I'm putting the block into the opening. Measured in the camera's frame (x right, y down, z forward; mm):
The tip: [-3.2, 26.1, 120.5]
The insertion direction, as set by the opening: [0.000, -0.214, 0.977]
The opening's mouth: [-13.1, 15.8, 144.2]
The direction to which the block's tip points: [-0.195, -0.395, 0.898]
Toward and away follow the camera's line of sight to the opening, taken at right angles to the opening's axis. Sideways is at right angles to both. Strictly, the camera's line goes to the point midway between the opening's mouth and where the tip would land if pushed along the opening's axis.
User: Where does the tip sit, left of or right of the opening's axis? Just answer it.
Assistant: Right
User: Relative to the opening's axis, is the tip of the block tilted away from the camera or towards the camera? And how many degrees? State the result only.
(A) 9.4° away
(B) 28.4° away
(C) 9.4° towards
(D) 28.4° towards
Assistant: C
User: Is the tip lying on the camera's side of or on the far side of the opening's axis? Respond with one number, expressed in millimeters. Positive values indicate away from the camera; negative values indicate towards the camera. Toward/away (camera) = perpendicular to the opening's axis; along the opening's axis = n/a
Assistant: 3
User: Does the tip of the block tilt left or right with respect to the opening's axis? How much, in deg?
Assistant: 12.9° left
